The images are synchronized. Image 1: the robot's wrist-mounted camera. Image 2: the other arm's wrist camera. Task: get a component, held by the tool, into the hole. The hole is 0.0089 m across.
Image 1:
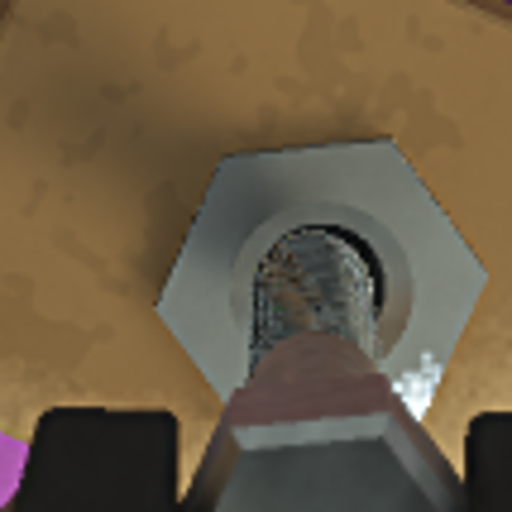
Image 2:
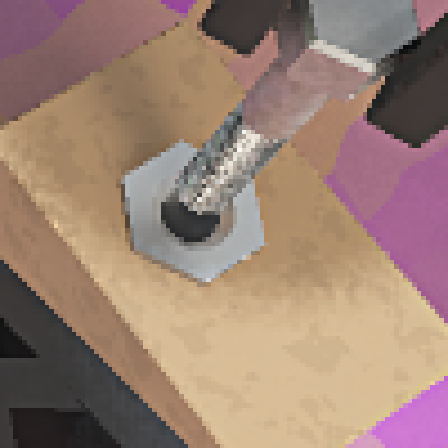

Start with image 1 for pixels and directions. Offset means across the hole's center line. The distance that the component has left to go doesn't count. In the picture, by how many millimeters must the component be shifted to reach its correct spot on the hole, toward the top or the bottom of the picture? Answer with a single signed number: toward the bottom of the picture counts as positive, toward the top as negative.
+1.2 mm

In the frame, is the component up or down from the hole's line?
It's up from the line in the frame.

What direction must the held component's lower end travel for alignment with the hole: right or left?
Right

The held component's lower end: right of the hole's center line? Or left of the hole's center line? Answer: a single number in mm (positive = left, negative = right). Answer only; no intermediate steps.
0.8

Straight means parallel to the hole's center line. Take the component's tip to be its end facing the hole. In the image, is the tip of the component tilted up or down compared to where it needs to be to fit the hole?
up

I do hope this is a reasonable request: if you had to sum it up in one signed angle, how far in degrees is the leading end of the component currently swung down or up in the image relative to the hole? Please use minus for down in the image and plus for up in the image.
+2°
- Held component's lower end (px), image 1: x=311, y=287
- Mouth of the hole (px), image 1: x=321, y=292
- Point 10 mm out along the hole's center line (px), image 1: x=326, y=321
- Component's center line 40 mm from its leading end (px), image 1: x=319, y=465
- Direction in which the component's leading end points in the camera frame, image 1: [0.00, -0.22, 0.98]
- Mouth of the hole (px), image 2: x=193, y=210
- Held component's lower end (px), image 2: x=203, y=189
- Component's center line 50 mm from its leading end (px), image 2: x=345, y=30
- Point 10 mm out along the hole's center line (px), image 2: x=217, y=184
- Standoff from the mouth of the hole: 4.7 mm
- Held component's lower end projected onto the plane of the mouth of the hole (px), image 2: x=192, y=201
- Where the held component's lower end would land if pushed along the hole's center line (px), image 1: x=309, y=275
